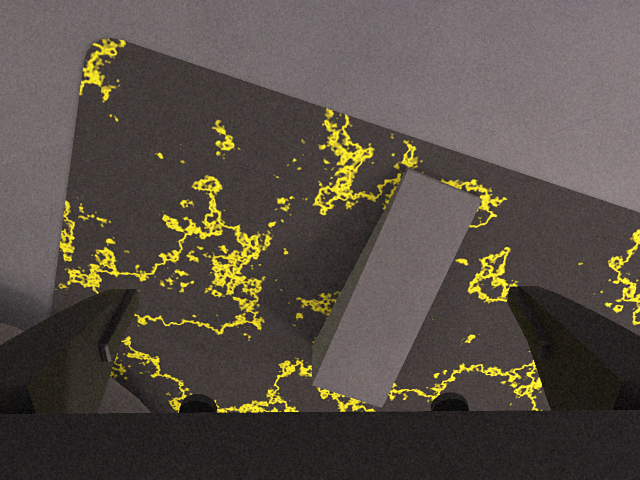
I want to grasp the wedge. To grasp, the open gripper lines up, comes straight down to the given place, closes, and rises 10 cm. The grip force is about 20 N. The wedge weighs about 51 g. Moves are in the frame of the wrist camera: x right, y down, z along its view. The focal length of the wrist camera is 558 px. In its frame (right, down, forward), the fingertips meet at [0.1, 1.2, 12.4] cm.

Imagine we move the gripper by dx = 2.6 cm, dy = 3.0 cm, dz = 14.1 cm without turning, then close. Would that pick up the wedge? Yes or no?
Yes

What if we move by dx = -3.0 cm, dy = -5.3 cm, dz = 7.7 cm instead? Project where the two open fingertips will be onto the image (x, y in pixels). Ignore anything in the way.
[125, 127] and [353, 125]

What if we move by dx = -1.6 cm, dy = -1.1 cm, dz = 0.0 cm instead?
[68, 247] and [437, 244]
